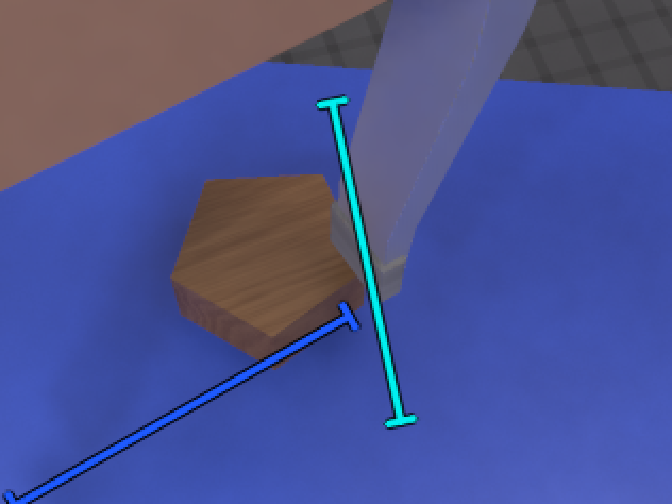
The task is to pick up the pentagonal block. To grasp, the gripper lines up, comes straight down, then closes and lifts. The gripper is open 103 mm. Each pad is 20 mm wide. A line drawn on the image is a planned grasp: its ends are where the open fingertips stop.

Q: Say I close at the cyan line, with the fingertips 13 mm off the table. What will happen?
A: It's held firmly, and lifts cleanly.
